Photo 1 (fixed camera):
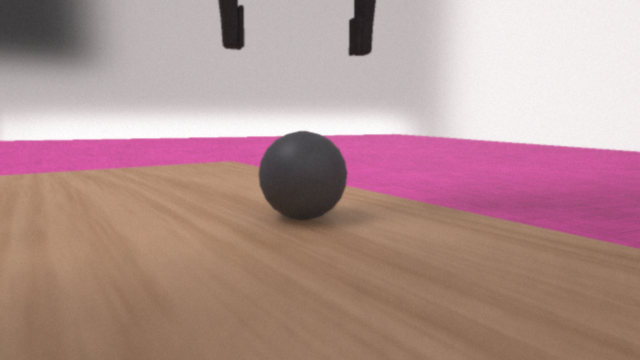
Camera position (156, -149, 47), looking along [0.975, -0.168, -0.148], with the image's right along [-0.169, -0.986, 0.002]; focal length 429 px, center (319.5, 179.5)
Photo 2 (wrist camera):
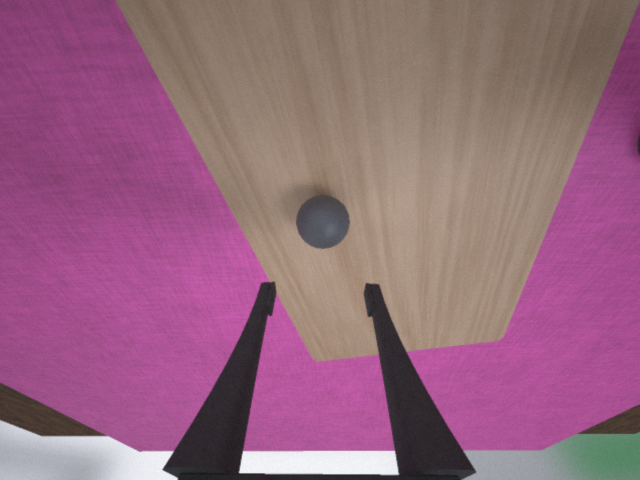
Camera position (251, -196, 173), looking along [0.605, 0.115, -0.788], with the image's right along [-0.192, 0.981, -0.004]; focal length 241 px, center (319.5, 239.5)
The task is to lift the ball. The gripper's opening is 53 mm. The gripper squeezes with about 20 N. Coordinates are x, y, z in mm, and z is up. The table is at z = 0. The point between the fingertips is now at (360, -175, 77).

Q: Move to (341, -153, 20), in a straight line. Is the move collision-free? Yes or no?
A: No

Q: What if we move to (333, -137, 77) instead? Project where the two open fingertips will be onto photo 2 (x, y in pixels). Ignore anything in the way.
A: (349, 262) and (445, 264)

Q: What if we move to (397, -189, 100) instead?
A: (242, 352) and (329, 353)

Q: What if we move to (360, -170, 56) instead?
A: (288, 263) and (367, 264)

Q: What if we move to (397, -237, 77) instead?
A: (177, 310) and (257, 311)

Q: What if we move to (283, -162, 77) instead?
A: (323, 167) and (452, 169)

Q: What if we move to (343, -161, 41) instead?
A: (306, 231) and (384, 233)

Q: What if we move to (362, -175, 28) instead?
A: (285, 239) and (354, 240)

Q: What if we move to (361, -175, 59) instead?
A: (279, 266) and (360, 268)
